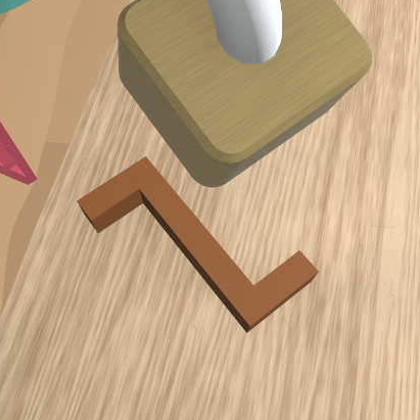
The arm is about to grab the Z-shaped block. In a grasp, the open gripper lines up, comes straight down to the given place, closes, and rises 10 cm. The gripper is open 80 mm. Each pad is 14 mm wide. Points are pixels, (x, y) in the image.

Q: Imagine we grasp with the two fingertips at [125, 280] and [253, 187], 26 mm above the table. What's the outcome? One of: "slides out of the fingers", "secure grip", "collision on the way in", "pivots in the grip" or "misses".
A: misses
